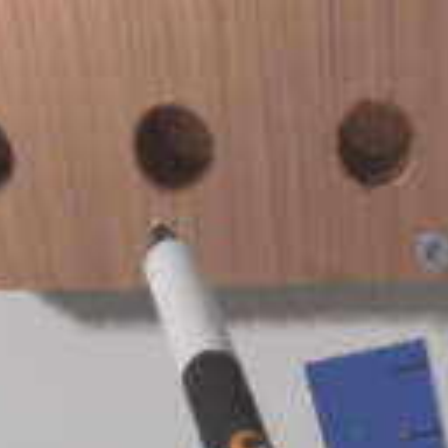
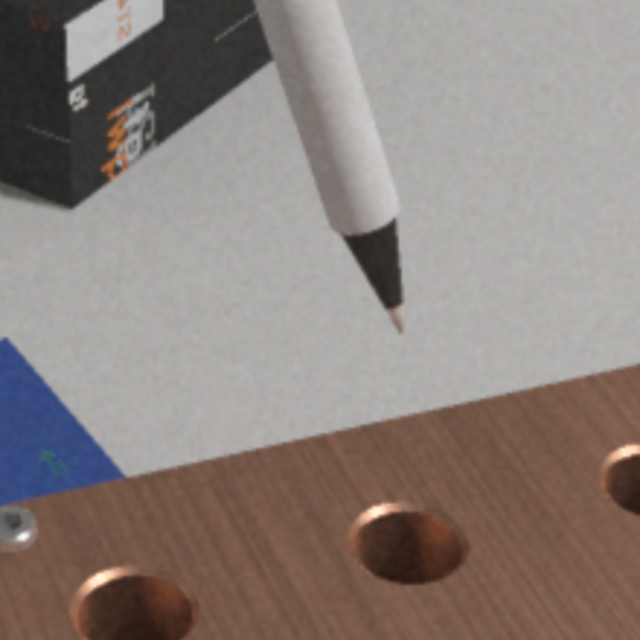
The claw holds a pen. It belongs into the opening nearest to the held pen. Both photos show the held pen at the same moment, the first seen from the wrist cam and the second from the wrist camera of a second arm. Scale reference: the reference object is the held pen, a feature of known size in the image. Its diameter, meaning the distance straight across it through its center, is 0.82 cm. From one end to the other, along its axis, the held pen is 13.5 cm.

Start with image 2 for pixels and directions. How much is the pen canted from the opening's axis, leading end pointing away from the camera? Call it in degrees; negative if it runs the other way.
-2.4
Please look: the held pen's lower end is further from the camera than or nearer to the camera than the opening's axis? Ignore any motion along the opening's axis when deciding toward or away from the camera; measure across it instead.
Further
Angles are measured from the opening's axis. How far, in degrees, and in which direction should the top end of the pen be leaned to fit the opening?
19.4° to the right
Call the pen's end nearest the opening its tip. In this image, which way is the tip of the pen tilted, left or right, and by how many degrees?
Right, 19.4 degrees
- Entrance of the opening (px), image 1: [173, 151]
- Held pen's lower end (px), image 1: [156, 220]
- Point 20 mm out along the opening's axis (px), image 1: [154, 176]
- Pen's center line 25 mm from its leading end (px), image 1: [183, 295]
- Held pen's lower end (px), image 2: [402, 331]
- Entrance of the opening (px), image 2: [408, 542]
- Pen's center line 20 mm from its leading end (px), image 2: [354, 184]
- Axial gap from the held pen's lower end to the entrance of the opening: 29.5 mm
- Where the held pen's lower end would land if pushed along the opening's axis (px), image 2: [385, 522]
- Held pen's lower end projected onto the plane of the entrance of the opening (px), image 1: [182, 177]
